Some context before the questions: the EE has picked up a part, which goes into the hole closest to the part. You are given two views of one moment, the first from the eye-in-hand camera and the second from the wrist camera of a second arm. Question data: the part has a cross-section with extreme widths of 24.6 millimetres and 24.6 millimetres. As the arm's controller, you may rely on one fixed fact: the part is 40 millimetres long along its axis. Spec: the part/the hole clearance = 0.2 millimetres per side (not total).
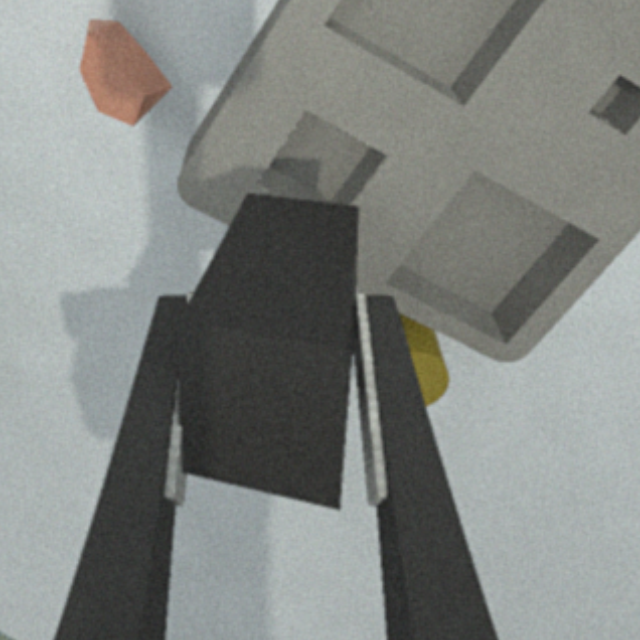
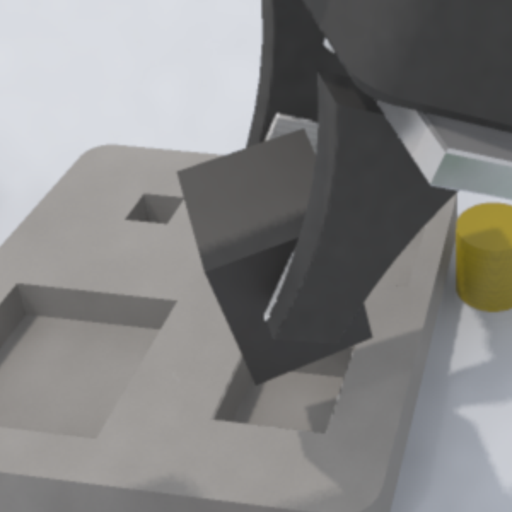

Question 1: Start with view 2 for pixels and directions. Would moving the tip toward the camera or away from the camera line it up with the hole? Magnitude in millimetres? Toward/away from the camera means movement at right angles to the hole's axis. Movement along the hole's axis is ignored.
6.0 mm away
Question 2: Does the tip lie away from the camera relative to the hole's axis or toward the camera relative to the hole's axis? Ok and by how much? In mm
6.0 mm toward
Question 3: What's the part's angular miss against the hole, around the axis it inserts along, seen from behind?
31 degrees counterclockwise
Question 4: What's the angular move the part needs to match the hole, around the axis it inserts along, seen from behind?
31 degrees clockwise
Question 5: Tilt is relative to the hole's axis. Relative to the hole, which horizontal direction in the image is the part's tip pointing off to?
Right
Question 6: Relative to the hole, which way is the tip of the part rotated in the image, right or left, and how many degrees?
Right, 8 degrees
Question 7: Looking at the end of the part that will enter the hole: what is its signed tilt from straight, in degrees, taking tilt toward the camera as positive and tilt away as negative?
-13°
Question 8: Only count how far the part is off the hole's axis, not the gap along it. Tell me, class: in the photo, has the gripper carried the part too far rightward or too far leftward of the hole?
It has carried it too far rightward.
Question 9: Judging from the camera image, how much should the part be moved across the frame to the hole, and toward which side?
4.0 mm toward the left
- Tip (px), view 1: (300, 253)
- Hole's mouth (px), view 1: (321, 171)
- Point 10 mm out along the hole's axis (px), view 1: (324, 195)
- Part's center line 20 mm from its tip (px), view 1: (283, 317)
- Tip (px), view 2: (298, 313)
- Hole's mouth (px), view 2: (286, 380)
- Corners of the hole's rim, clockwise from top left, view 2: (251, 335), (353, 346), (325, 431), (213, 418)
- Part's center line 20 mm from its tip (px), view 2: (279, 258)
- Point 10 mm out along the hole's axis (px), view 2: (283, 349)
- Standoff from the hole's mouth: 25.5 mm
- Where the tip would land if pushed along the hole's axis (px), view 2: (306, 398)
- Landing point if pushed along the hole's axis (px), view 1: (296, 180)
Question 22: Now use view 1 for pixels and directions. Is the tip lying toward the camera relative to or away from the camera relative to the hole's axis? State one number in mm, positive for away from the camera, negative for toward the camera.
2.3
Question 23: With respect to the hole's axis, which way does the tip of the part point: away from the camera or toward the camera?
Away
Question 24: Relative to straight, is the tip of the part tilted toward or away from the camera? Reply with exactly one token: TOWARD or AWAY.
AWAY
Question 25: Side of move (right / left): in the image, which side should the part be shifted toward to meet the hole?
Right
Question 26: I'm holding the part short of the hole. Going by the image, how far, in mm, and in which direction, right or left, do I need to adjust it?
6.9 mm, right
